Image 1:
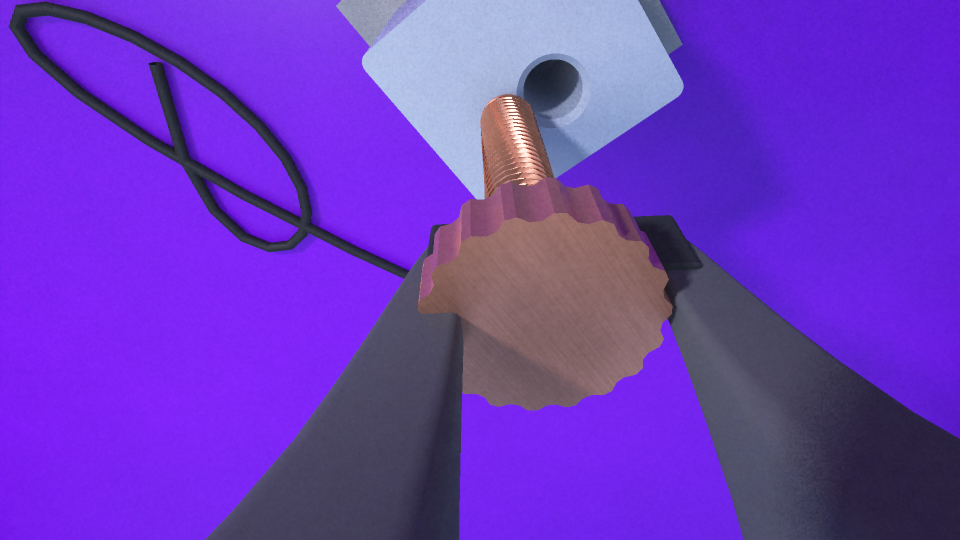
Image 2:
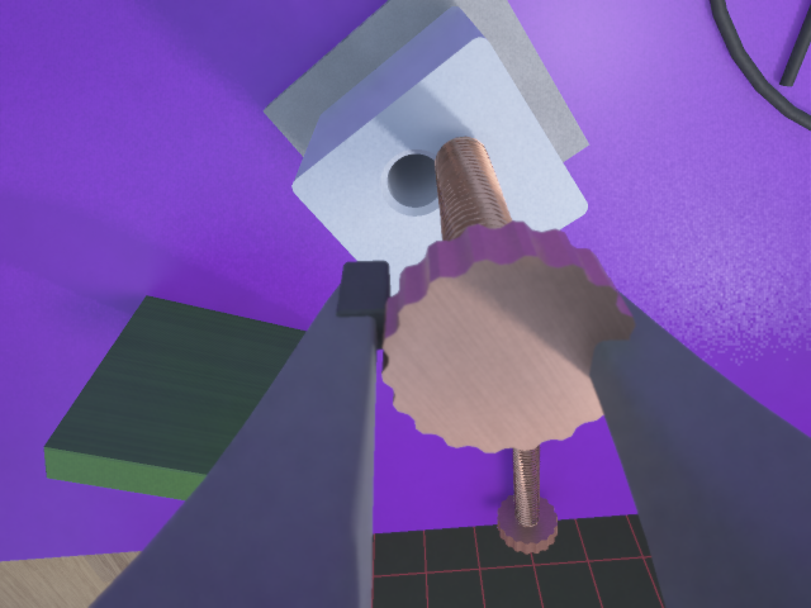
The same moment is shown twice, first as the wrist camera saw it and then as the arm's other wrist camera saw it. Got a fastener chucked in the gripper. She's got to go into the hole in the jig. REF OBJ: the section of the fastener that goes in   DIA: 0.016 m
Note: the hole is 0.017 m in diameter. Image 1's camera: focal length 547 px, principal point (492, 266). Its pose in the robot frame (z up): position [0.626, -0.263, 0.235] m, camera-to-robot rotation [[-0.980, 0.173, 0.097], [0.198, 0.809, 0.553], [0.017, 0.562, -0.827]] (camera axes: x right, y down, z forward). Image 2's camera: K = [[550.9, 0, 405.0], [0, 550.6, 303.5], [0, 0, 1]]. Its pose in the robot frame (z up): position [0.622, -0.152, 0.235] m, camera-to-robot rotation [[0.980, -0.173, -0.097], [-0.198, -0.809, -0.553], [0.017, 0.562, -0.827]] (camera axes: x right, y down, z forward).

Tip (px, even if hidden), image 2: (461, 163)
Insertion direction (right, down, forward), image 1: [-0.02, -0.56, 0.83]
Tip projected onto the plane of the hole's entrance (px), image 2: (460, 160)

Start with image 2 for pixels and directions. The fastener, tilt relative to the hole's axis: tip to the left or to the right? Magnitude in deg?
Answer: 1° right
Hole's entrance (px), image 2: (415, 184)
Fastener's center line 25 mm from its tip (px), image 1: (513, 155)

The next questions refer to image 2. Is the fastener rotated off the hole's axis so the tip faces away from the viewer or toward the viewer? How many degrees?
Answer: 1° away
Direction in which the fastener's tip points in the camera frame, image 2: [0.01, -0.56, 0.83]
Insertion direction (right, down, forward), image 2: [-0.02, -0.56, 0.83]
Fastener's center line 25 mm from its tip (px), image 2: (469, 197)
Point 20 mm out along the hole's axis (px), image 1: (562, 115)
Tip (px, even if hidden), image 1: (507, 120)
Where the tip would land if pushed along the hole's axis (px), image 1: (507, 117)
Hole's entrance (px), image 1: (553, 92)

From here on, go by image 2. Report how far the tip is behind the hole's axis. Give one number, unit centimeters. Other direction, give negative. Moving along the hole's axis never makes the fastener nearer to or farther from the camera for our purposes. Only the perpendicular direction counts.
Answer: -0.44
